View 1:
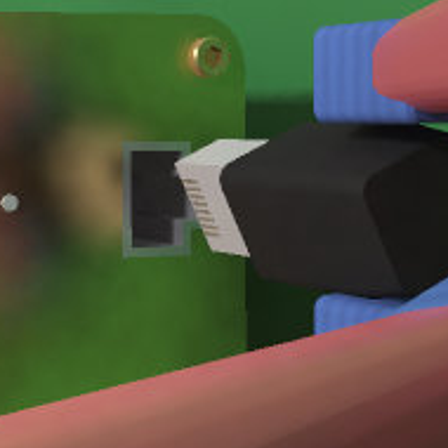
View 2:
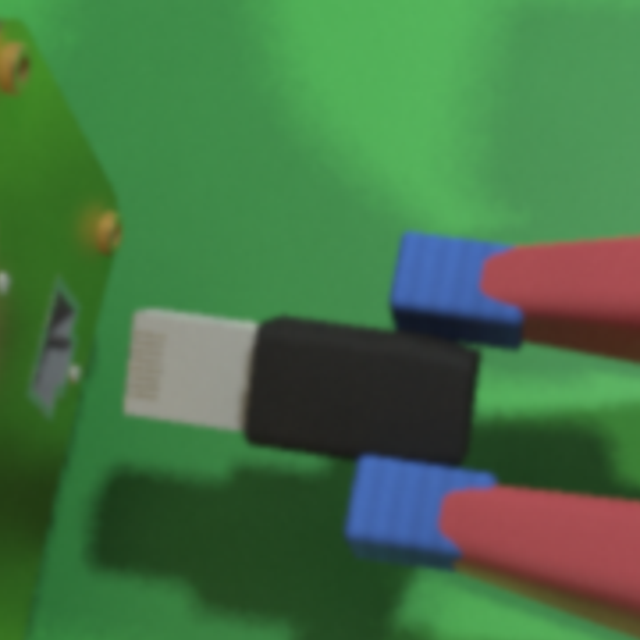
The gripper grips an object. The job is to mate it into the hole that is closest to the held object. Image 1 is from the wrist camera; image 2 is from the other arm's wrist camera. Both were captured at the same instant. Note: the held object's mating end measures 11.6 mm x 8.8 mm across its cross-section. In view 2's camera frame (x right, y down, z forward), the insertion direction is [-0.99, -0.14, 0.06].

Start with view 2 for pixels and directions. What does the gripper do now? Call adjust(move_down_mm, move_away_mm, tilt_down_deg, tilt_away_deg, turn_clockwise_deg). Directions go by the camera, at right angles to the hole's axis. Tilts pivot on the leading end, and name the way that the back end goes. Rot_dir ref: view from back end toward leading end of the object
adjust(0.1, -2.8, 0, 0, 25)
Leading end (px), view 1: (214, 194)
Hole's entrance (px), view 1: (157, 199)
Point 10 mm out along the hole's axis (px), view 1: (197, 203)
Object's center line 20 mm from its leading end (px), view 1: (312, 203)
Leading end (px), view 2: (136, 360)
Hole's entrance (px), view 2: (53, 349)
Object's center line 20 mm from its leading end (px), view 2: (304, 384)
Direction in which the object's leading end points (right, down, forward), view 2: [-0.99, -0.14, 0.06]
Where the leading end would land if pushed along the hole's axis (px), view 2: (61, 349)
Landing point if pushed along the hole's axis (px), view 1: (175, 191)
